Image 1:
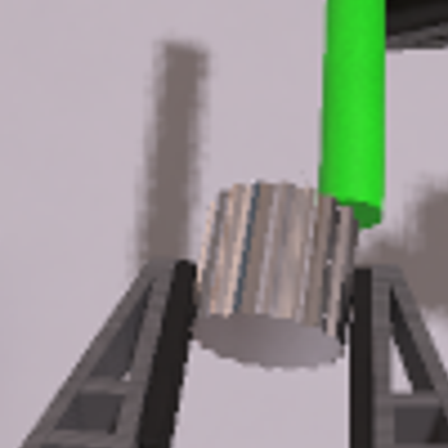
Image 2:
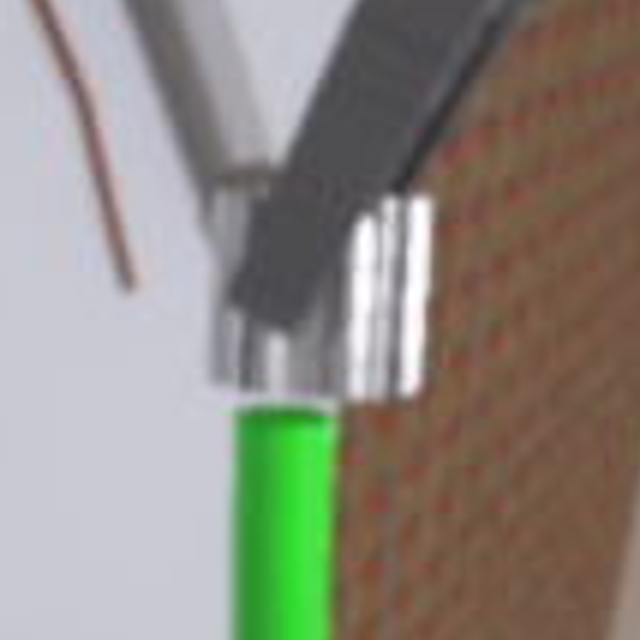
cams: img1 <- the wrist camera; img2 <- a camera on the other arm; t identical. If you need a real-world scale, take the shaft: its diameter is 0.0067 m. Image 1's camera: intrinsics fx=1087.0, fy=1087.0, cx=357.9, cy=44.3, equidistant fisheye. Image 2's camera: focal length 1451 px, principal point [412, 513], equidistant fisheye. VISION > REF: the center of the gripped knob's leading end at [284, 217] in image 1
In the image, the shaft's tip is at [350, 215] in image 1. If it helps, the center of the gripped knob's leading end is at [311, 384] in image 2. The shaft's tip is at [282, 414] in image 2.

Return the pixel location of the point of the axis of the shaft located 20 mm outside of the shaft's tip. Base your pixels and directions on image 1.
[346, 407]
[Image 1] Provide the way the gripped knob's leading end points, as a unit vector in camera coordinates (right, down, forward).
[0.10, -0.80, 0.59]
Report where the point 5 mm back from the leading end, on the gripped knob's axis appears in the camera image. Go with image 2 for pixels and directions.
[314, 313]
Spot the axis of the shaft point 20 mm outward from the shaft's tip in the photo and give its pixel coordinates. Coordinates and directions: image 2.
[293, 113]
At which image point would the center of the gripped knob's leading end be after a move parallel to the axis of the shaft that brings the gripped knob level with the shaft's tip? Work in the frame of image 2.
[310, 394]
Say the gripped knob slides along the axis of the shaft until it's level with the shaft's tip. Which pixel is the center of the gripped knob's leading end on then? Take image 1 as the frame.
[285, 211]
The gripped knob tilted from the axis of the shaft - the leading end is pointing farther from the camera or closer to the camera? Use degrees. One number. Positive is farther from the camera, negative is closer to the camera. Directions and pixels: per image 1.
0
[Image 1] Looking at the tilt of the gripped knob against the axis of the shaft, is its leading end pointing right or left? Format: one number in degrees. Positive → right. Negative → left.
5
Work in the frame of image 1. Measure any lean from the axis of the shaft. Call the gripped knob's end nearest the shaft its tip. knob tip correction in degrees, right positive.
-5
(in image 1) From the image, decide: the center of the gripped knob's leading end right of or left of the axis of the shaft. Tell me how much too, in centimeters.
Left, 0.65 cm
